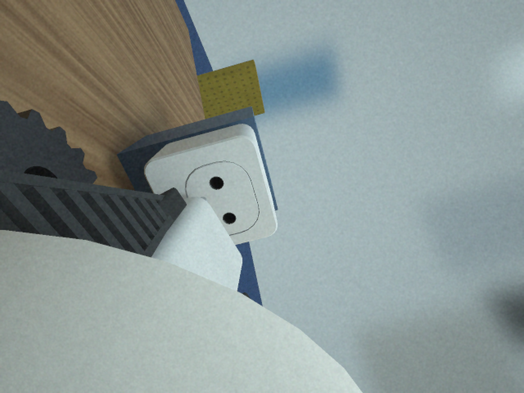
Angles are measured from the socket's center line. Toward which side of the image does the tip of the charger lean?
Right

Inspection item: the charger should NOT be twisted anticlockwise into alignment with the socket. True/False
True

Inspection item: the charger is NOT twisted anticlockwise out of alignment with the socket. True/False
False

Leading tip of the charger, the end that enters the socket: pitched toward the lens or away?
Away

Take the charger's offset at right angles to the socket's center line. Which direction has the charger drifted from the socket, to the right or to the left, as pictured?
It has drifted to the left.

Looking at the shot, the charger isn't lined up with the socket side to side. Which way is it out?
Left

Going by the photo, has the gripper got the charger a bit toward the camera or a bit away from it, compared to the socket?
A bit away from the camera, 5.9 mm.

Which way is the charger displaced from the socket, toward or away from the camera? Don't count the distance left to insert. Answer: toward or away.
away

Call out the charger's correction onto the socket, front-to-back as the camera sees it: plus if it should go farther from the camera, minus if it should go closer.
-5.9 mm
